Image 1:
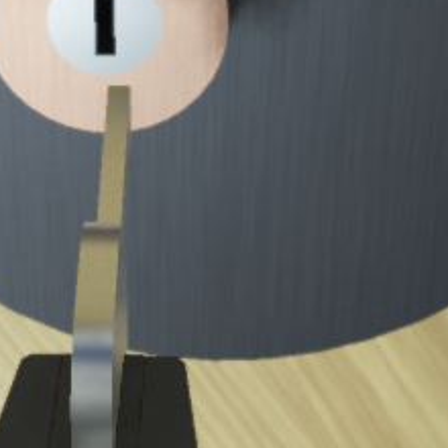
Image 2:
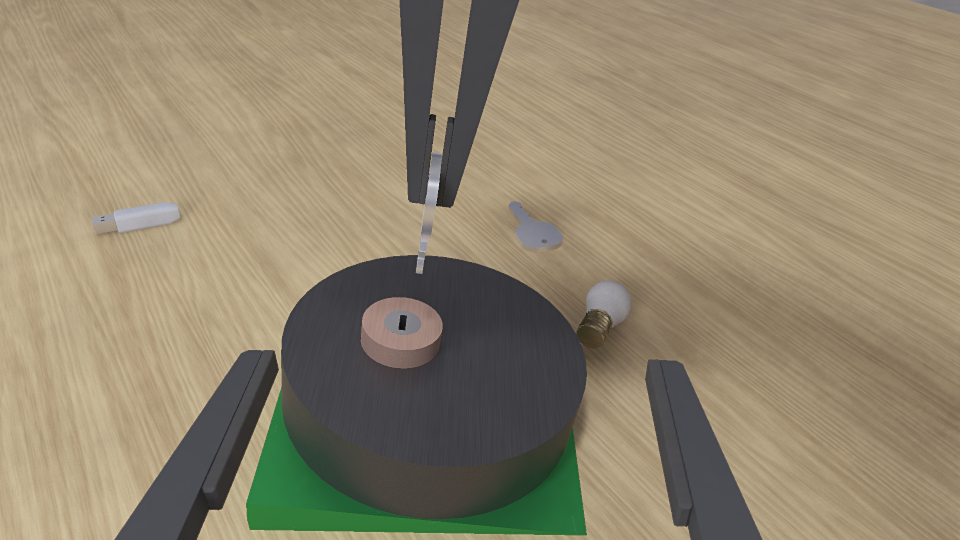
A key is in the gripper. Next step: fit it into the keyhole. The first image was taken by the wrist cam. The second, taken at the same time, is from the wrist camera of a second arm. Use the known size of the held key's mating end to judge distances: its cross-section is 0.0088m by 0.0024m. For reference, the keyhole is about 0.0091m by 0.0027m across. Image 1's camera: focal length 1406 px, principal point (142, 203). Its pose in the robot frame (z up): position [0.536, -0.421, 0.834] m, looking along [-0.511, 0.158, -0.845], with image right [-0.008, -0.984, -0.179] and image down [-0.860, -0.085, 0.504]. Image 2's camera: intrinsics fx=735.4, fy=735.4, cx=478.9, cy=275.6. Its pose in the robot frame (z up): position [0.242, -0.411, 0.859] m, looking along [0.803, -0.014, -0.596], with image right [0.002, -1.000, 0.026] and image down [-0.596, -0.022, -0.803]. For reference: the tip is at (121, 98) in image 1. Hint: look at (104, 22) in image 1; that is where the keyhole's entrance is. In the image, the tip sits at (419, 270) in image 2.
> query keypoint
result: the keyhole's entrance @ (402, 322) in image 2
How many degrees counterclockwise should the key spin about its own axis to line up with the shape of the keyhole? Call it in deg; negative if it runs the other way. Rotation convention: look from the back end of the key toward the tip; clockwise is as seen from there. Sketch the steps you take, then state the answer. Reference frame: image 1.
Across its tip, its midline runs from (110, 98) to (131, 98)
Matched to the keyhole, that would run from (110, 98) to (131, 98)
So it's rolled about 0°
Answer: 0
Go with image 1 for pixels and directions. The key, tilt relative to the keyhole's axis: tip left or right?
Left
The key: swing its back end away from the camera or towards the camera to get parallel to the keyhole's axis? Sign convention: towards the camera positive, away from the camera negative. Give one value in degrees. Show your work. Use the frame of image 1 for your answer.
If it were straight, the key would be seen about 27° from end-on
It's seen about 40° from end-on
Its back end leans 40 - 27 = 13° away from the camera, so its tip points towards the camera
Answer: 13
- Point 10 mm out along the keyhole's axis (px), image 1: (98, 55)
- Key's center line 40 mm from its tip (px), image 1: (102, 377)
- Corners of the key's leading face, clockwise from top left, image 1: (110, 89), (131, 89), (131, 107), (111, 107)
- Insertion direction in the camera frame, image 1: [0.05, -0.51, 0.86]
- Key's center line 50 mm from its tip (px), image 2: (434, 172)
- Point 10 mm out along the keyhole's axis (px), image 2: (405, 303)
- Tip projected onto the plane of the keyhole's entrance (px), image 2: (412, 321)
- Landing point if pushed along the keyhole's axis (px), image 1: (133, 11)
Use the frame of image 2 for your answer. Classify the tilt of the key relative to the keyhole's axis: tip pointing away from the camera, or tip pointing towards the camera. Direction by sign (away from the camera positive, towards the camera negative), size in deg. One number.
13
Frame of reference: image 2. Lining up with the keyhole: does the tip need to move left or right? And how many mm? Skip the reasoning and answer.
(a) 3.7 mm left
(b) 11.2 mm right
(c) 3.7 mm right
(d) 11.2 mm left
a
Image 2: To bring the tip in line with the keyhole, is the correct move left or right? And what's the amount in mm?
Left, 3.7 mm
